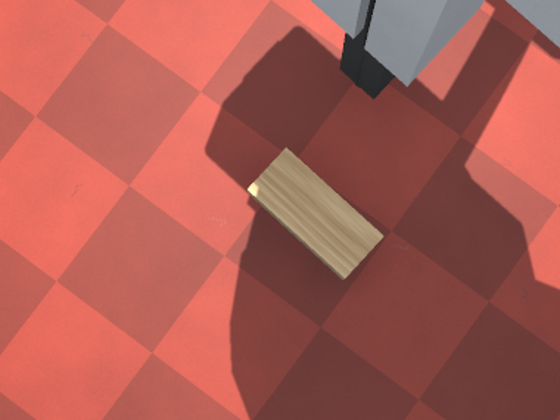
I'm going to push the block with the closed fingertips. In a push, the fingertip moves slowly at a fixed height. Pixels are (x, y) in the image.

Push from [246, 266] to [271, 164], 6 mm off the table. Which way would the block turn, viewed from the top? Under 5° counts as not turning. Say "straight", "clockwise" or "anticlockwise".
clockwise
